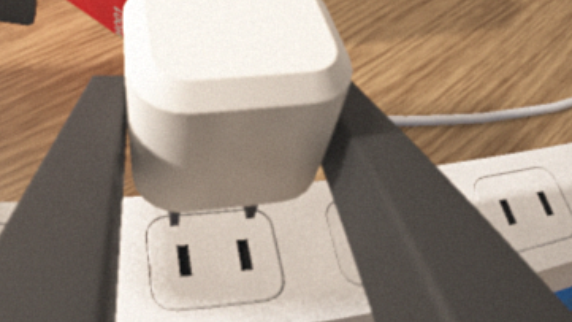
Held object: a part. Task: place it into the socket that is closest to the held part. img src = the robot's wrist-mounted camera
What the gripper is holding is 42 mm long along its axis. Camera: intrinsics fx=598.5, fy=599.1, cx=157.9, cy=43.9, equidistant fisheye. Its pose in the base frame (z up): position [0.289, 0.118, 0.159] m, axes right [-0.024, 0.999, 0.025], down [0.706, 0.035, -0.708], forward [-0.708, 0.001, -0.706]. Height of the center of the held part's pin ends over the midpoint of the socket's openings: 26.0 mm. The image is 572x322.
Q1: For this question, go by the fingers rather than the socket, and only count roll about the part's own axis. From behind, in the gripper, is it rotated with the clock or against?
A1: against
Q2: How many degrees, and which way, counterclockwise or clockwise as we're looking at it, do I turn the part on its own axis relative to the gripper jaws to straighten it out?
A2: 5.7 degrees clockwise
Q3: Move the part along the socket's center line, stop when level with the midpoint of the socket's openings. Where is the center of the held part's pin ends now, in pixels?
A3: (197, 269)
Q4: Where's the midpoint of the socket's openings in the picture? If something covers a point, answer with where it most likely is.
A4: (214, 257)
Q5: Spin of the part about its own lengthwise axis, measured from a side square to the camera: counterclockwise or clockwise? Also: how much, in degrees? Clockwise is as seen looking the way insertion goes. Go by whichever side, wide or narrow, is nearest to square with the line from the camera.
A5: Counterclockwise, 16.7°
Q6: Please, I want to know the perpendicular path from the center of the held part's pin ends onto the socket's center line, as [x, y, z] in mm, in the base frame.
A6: [-2.6, 3.6, 0.0]
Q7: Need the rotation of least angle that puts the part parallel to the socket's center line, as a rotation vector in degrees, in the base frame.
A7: [-1, 1, 0]
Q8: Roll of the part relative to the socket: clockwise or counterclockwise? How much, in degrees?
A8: Counterclockwise, 0.5°
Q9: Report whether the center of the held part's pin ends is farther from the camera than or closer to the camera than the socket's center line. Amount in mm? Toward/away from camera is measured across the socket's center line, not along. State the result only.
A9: Closer, 3 mm
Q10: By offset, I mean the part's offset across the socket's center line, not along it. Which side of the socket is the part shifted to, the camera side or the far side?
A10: The camera side, 3 mm.
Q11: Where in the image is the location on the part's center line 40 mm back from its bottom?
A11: (236, 32)
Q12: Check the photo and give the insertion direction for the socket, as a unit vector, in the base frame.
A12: [0.00, 0.00, -1.00]
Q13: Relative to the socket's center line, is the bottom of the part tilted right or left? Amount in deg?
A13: Right, 0.9°
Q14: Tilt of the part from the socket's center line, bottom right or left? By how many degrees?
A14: Right, 0.9°
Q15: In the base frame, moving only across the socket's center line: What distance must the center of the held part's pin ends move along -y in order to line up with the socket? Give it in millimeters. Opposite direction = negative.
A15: -4
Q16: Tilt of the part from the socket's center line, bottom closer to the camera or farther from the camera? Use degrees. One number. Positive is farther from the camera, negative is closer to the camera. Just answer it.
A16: -1.0
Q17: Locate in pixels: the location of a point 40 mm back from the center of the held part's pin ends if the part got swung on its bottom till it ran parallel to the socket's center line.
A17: (240, 36)
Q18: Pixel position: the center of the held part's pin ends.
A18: (209, 207)
